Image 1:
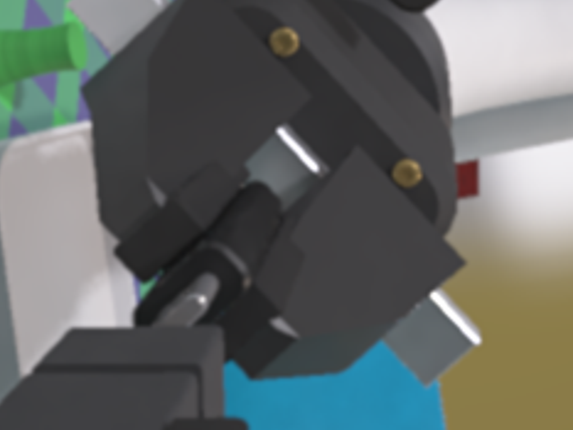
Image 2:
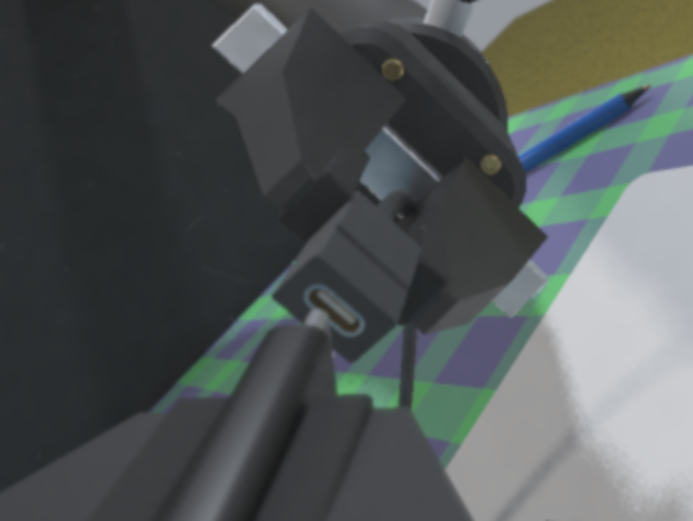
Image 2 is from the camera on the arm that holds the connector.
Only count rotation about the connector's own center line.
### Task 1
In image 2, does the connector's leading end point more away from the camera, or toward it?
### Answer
Away

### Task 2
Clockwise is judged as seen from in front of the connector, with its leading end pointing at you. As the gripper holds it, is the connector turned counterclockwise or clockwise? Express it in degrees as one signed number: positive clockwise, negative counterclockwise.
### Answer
0
